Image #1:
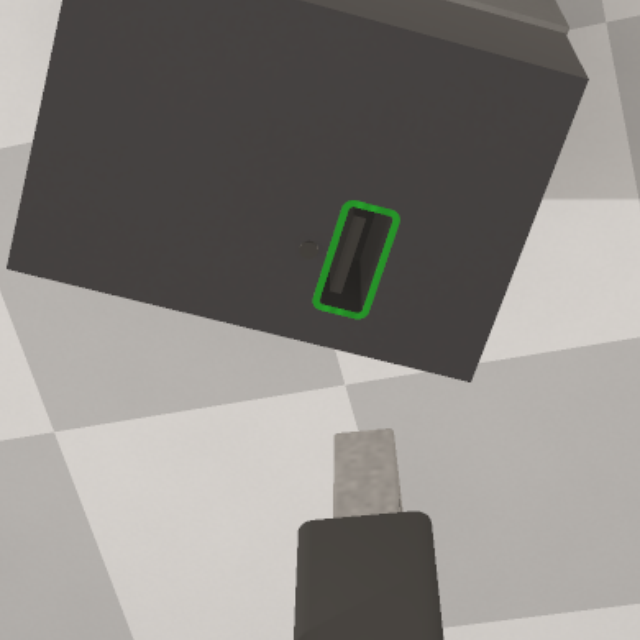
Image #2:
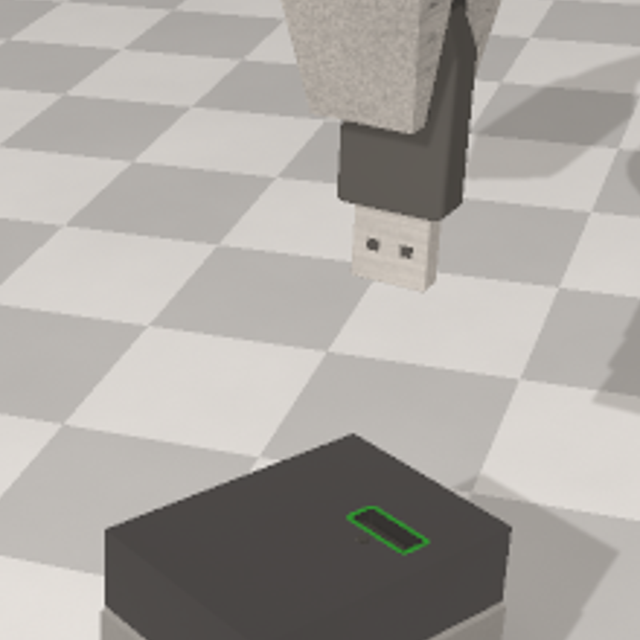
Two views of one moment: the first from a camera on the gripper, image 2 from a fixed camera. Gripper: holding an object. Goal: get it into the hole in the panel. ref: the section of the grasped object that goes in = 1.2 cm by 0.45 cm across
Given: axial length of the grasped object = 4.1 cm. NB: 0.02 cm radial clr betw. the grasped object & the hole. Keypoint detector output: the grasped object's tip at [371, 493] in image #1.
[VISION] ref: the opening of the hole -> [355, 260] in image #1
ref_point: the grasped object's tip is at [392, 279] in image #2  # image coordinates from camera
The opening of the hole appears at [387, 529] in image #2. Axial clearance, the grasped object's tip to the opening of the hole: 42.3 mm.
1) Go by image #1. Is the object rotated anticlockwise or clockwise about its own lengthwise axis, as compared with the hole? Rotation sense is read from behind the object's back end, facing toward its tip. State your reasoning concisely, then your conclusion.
Across its tip, its midline runs from [342, 496] to [400, 490]
Matched to the hole, that would run from [343, 486] to [399, 499]
So it's rolled about 22° anticlockwise
Final answer: anticlockwise
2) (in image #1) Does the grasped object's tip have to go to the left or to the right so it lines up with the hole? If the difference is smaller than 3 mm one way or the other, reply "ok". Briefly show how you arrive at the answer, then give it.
Tip at [371, 493], hole at [355, 260]
Gap along the axis ≈ 42.3 mm
Pushed straight in, it lands at [361, 236]
Its miss has a component of 6.9 px to the right
Scale that way ≈ 9.34 px/mm
Offset = 6.9 / 9.34 = 0.7 mm
Final answer: ok
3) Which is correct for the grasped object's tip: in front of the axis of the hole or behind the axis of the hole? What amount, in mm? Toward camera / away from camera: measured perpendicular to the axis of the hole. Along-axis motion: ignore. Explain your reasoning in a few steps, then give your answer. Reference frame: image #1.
Image #1: tip at [371, 493], hole at [355, 260]
Image #2: tip at [392, 279], hole at [387, 529]
Let g be the gap along the axis, d the offset away from image #1's camera, and s the offset to the right in image #1
s ≈ 0.7 mm
In image #1 it looks 17.7 mm out along the axis: 0.48 g + 0.88 d = 17.7
In image #2 it looks 36.8 mm out along the axis: 0.84 g - 0.23 d + 0.48 s = 36.8
Solving: g = 42.6 mm, d = -3.1 mm
Final answer: in front, 3.1 mm
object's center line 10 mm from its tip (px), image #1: [374, 587]
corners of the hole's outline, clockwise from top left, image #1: [350, 205], [393, 217], [361, 313], [318, 303]
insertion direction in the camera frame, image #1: [0.00, -0.40, 0.92]
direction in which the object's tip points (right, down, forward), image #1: [0.00, -0.40, 0.92]
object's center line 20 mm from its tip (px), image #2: [403, 150]
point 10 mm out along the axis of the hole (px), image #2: [392, 475]
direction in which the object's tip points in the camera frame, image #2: [-0.05, 0.90, 0.44]
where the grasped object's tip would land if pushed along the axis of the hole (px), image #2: [373, 521]
